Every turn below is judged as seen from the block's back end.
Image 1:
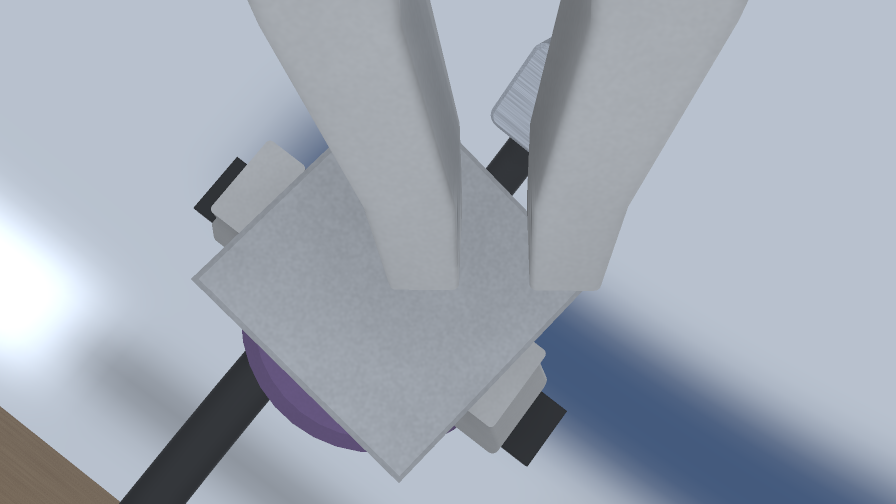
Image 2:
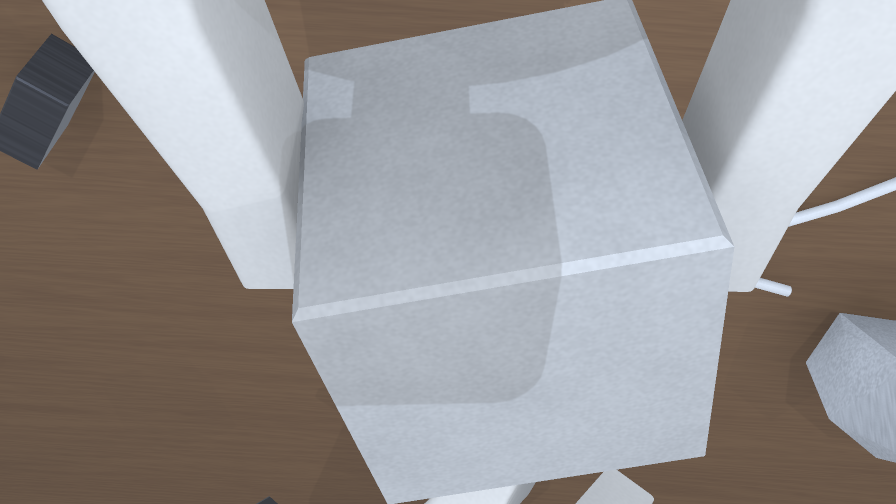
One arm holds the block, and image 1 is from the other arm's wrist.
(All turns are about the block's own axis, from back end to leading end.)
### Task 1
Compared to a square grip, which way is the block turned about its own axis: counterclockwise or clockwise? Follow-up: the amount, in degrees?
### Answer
counterclockwise, 7 degrees
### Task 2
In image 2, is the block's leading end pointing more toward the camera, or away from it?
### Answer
away
